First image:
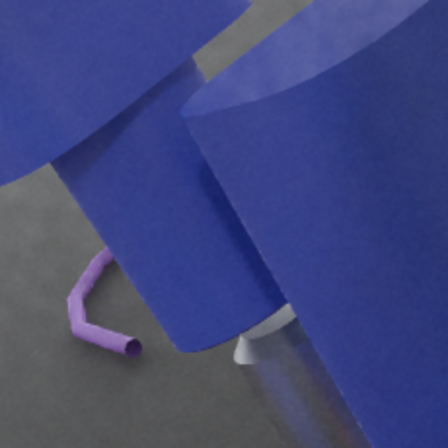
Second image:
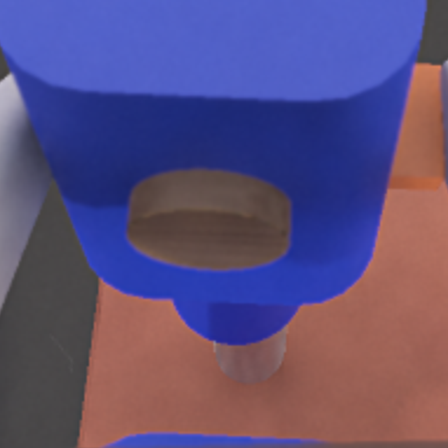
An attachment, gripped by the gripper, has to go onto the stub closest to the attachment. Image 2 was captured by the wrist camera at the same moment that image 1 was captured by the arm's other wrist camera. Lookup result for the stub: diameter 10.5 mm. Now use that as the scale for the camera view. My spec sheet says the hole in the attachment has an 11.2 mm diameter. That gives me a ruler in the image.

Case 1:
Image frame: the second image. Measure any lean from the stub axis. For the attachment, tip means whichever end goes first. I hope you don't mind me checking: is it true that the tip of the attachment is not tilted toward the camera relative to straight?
No
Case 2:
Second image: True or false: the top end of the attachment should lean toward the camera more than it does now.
True
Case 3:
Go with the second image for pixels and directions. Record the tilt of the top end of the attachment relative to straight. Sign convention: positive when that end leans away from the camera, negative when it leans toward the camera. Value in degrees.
4°
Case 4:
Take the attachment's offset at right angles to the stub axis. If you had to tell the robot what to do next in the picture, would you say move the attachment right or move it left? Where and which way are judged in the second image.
I'd say move it right.
